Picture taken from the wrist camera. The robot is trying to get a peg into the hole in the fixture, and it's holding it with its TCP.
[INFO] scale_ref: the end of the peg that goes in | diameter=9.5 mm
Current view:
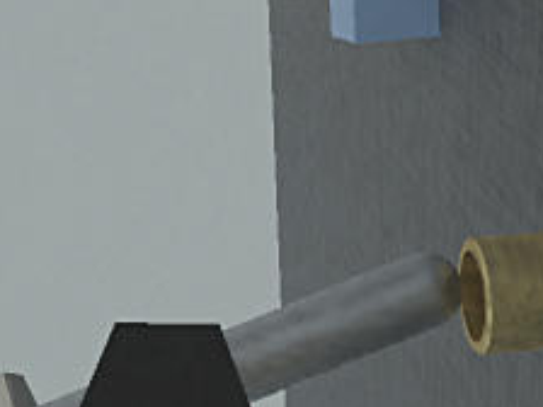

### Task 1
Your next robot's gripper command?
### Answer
Swing the peg's back end 17° up in the image, pivoting on its tip. Move the peg 2.6 mm down in the image and 3.8 mm towards the camera. Then slide it straight in.
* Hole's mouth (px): (472, 296)
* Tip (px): (458, 276)
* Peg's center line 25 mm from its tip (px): (270, 353)
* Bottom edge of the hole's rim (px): (476, 342)
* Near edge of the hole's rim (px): (484, 295)
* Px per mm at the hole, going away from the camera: 2.1
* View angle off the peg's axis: 77°
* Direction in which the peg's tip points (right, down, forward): [0.93, -0.38, 0.00]
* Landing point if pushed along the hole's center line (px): (462, 276)
